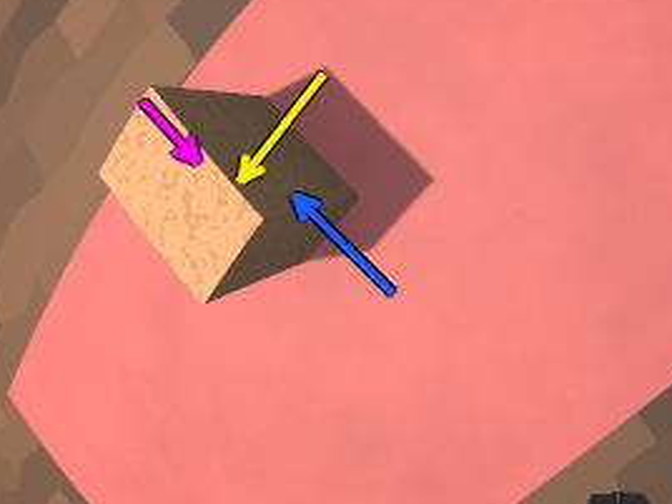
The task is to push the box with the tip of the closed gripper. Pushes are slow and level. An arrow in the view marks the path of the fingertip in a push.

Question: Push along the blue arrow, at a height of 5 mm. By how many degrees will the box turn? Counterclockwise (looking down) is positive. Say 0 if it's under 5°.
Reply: 0
